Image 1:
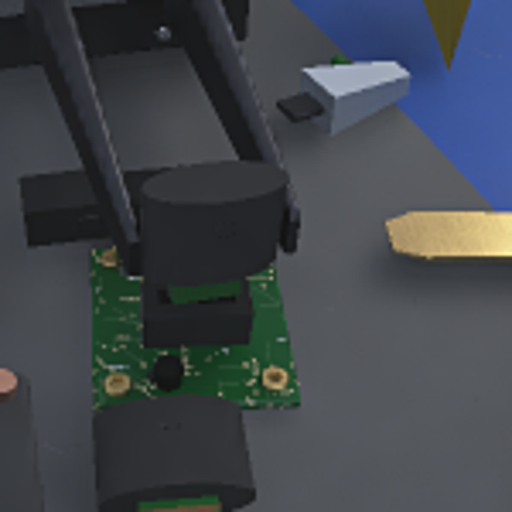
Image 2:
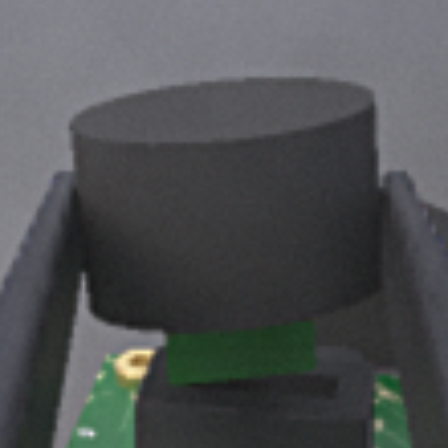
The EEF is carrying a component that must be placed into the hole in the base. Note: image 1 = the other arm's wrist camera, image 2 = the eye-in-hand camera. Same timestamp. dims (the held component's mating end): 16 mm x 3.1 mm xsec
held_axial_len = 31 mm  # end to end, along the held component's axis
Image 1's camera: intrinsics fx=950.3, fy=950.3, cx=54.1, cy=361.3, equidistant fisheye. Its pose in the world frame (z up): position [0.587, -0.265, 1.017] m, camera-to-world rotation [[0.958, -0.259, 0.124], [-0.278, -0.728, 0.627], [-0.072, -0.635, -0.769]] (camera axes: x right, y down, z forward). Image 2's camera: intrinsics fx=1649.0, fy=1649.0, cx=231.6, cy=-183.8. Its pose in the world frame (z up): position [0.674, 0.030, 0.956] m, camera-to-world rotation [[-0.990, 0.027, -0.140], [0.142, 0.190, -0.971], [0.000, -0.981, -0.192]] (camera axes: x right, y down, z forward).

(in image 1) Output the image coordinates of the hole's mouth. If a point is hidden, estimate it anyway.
(196, 296)

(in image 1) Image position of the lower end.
(204, 295)

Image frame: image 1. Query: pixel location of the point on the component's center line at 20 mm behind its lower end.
(212, 224)

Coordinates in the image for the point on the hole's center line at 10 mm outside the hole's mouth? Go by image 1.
(198, 264)

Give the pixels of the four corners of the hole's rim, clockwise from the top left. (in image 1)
(157, 290), (233, 287), (235, 302), (158, 304)

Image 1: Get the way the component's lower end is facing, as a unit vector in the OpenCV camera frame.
[0.02, 0.70, 0.71]

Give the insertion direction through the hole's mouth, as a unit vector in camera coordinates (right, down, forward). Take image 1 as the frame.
[0.07, 0.63, 0.77]

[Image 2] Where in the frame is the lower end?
(242, 370)

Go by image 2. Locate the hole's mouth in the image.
(257, 381)

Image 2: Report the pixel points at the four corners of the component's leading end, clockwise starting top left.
(171, 369), (310, 355), (313, 370), (172, 385)

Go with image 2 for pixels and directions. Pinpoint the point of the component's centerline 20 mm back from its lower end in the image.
(230, 204)

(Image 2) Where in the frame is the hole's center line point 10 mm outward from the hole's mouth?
(257, 295)

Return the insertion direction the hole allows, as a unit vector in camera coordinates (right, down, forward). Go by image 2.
[0.00, 0.98, 0.19]

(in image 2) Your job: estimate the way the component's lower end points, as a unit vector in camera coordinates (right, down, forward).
[0.06, 0.96, 0.27]

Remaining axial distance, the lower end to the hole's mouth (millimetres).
0.8 mm

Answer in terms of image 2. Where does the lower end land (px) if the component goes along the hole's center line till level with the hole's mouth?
(242, 376)

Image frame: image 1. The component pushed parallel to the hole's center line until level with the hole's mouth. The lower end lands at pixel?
(204, 297)

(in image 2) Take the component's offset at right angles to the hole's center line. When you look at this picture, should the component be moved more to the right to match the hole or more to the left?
right

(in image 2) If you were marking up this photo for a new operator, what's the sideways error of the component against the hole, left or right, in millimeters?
Left, 1.6 mm

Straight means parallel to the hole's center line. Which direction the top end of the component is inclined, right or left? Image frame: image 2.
It is inclined to the left.

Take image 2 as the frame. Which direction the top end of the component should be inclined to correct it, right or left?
It should be inclined to the right.

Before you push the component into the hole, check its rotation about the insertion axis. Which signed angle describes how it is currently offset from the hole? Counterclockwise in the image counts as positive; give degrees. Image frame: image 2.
+13°

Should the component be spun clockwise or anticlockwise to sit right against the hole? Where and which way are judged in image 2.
clockwise

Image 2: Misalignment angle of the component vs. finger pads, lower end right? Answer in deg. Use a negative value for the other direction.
4

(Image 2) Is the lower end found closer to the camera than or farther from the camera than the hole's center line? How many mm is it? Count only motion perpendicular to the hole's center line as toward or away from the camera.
0.9 mm farther

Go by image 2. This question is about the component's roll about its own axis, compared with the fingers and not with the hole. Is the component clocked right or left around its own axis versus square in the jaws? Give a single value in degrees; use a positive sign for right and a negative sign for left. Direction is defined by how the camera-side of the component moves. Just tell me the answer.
5

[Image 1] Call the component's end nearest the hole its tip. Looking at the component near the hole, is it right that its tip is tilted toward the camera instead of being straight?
Yes
